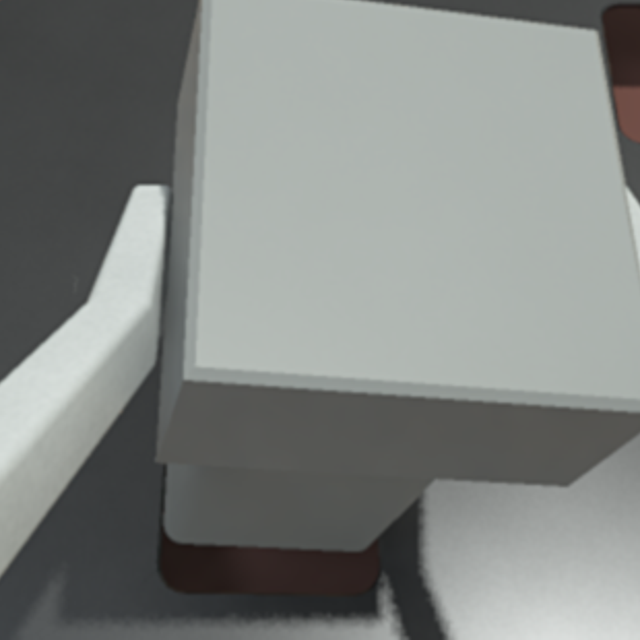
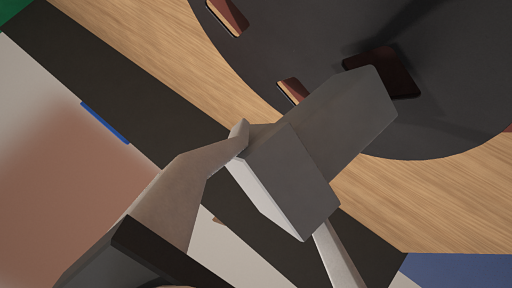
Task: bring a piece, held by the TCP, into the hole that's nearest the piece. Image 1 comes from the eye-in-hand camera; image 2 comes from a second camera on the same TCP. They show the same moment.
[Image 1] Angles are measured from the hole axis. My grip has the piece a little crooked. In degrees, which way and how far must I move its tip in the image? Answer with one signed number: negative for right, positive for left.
-11°

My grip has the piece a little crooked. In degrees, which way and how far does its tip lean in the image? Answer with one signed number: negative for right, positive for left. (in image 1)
11°

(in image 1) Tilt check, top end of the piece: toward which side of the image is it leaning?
Right

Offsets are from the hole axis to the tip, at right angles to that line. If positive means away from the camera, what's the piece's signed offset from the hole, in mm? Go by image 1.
+2 mm
